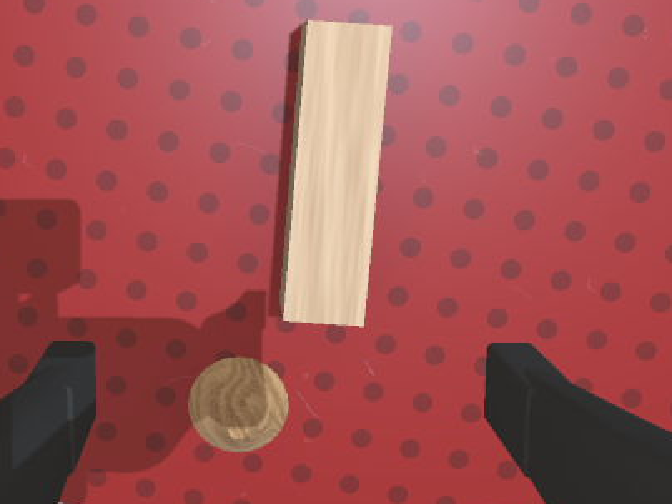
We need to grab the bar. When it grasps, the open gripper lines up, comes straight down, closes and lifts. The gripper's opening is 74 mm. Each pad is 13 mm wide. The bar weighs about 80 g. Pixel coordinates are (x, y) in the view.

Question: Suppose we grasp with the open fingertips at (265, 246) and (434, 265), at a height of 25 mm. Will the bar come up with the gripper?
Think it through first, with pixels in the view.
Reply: Way in: clear.
The fingers overlap it by 4 mm from their tips.
Width at the pads: 36 mm
Once gripped, the pads press on it about 5° from head-on.
Weight: about 80 g
Center of mass: (332, 172), 34 mm horizontally from the middle of where it's gripped
The pads can hold that.
Answer: Yes
